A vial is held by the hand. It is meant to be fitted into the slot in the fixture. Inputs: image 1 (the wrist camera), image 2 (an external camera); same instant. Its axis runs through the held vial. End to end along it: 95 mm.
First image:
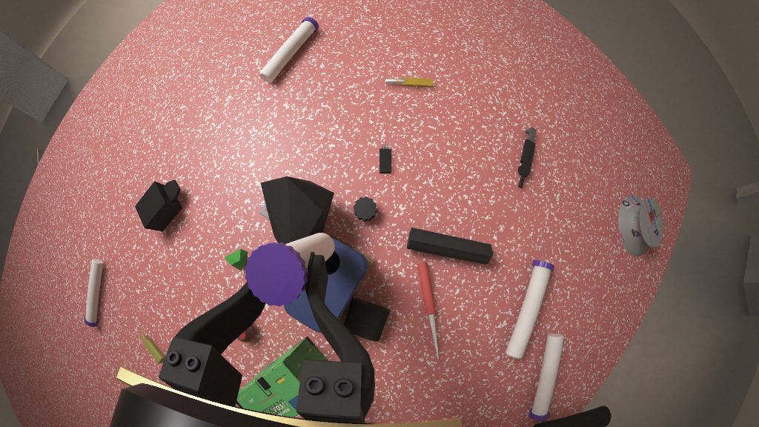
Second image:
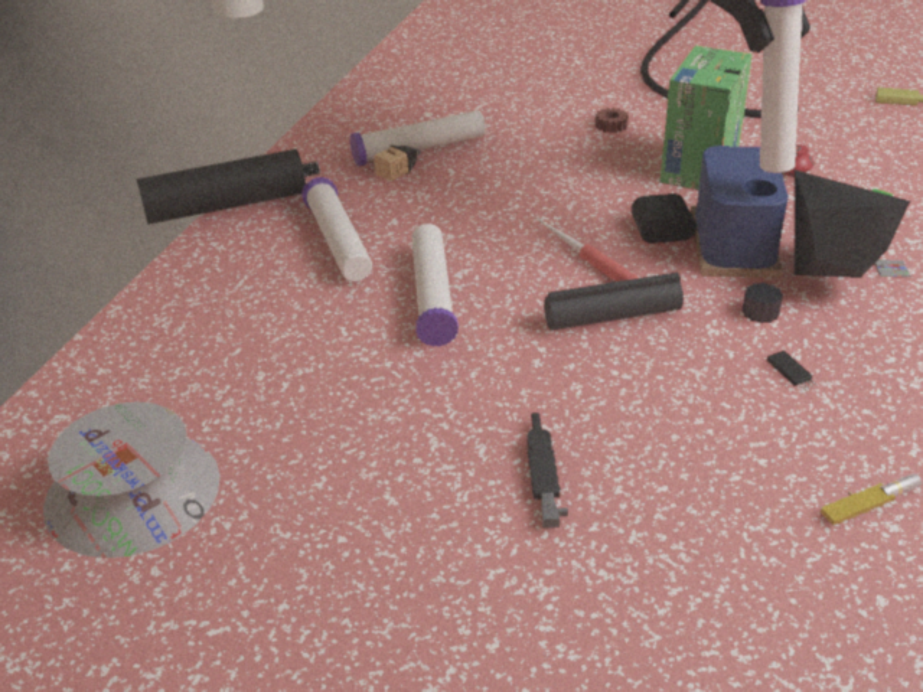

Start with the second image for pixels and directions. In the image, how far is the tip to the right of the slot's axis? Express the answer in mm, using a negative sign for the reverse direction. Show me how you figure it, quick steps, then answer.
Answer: Tip at (777, 167), slot at (759, 188)
Gap along the axis ≈ 18.6 mm
Pushed straight in, it lands at (772, 196)
Its miss has a component of 13.6 px to the right
Scale that way ≈ 1.81 px/mm
Offset = 13.6 / 1.81 = 7.5 mm
Answer: 7.5
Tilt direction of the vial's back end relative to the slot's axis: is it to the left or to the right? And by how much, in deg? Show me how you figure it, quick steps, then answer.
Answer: Tip at (777, 167)
50 mm back along its center line: (780, 78)
If it were straight, that would be at (791, 82)
The difference has a component of 11.6 px to the left
At about 1.95 px/mm, that's 11.6 / 1.95 = 5.9 mm
Its back end leans asin(5.9 / 50) = 7° that way, so its tip points to the right
Answer: 7° left
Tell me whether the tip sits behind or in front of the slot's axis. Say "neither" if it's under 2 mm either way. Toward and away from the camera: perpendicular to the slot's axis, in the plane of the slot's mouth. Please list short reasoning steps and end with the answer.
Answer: Tip at (777, 167), slot at (759, 188)
Gap along the axis ≈ 18.6 mm
Pushed straight in, it lands at (772, 196)
Its miss has a component of 6.7 px toward the viewer
Scale that way ≈ 0.87 px/mm
Offset = 6.7 / 0.87 = 7.7 mm
Answer: in front
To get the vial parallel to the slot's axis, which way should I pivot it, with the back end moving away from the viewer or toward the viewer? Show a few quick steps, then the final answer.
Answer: If it were straight, the vial would be seen about 62° from end-on
It's seen about 68° from end-on
Its back end leans 68 - 62 = 6° away from the viewer, so its tip points toward the viewer
Answer: toward
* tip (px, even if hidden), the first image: (321, 246)
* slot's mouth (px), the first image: (326, 261)
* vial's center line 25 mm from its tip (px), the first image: (313, 250)
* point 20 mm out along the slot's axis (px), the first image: (321, 262)
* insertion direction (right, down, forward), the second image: [0.03, 0.78, 0.62]
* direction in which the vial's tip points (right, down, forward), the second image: [0.11, 0.85, 0.51]
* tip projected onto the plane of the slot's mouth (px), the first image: (326, 247)
